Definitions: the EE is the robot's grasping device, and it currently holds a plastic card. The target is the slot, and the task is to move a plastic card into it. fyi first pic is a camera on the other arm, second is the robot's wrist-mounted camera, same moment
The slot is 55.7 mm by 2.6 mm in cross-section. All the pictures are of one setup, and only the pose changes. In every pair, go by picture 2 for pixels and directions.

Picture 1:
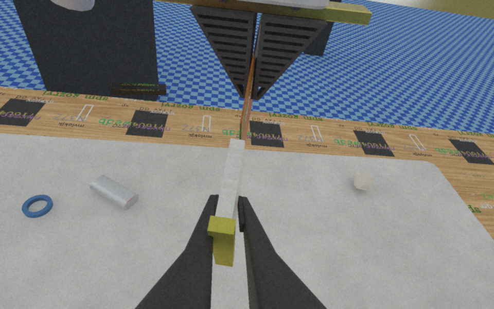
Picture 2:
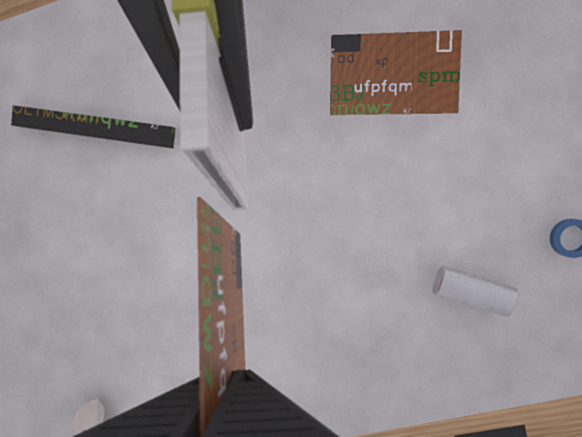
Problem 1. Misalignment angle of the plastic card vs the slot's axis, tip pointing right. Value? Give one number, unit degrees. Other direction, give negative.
0

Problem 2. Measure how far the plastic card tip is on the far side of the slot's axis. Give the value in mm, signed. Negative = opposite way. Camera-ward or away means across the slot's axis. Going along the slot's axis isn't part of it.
0

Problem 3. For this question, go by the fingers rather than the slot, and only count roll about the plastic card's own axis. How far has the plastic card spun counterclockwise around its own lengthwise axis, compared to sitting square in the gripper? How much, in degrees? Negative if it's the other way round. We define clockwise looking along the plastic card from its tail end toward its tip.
0
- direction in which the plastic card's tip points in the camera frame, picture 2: [-0.06, -0.98, 0.20]
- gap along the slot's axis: 10 mm

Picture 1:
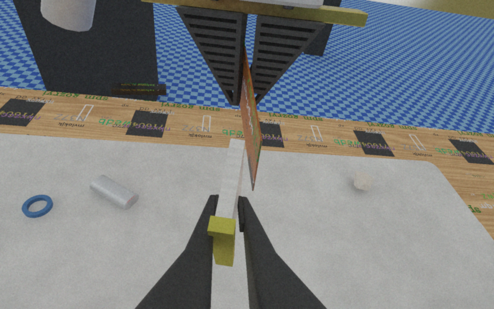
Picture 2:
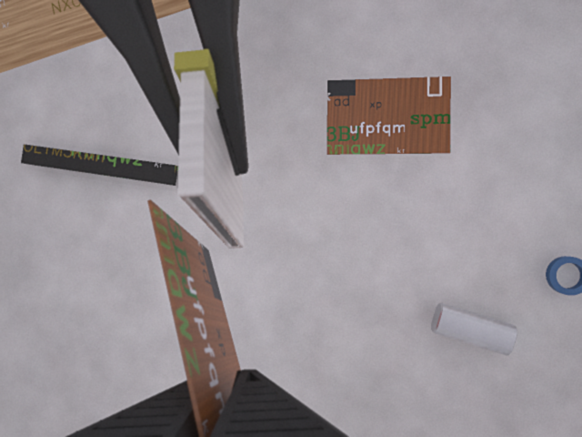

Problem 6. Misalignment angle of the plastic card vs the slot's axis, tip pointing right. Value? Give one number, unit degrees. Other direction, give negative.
-14

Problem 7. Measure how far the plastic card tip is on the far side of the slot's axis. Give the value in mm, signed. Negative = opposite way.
0

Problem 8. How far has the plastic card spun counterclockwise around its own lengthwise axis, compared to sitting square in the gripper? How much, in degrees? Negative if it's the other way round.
0
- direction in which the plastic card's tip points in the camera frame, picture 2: [-0.31, -0.90, 0.31]
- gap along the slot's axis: 1 mm

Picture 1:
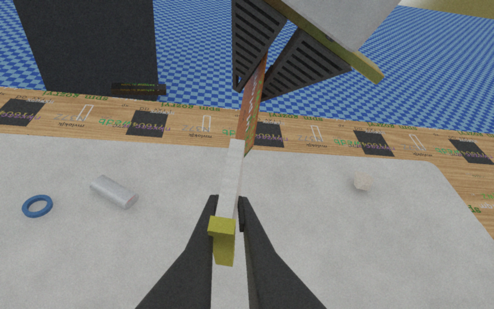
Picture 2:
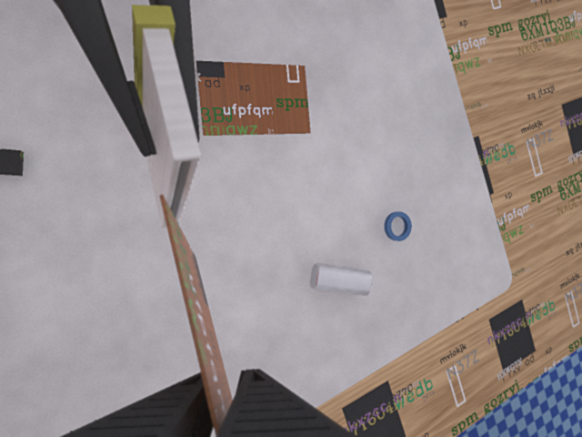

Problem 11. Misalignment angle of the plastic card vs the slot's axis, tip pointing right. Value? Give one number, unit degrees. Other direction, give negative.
-1

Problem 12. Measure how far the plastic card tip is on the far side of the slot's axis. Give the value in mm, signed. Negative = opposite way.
7

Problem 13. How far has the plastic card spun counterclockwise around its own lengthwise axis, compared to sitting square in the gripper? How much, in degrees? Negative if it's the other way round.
-8
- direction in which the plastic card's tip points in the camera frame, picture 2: [-0.32, -0.88, 0.35]
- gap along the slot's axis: 8 mm

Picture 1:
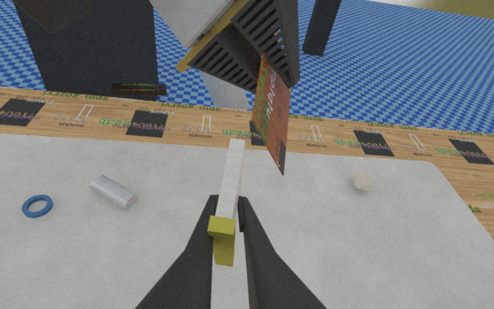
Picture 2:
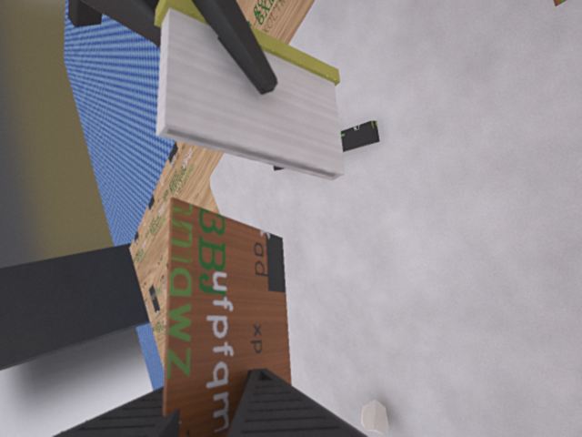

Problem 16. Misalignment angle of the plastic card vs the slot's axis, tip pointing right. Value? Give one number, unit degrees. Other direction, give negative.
0

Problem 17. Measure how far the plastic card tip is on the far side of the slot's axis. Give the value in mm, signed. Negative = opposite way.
13

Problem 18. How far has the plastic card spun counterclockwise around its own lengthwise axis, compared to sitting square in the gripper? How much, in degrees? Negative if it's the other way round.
26
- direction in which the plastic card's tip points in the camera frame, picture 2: [-0.06, -0.95, 0.30]
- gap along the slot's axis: 14 mm

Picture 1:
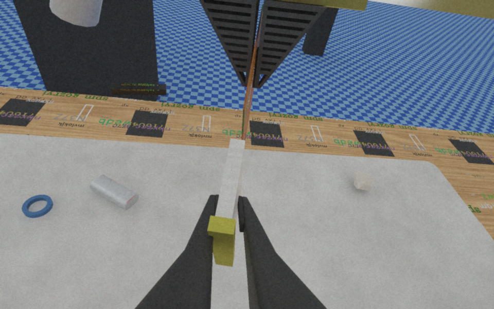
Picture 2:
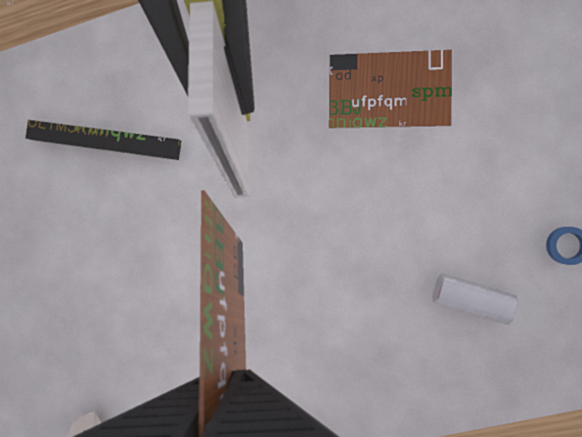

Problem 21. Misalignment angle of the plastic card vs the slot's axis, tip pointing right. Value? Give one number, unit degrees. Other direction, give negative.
0

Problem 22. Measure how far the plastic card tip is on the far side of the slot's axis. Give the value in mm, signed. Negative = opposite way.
0

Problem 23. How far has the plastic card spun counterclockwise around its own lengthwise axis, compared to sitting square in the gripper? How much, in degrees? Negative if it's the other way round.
0
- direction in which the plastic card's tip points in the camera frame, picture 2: [-0.06, -0.95, 0.30]
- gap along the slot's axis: 19 mm
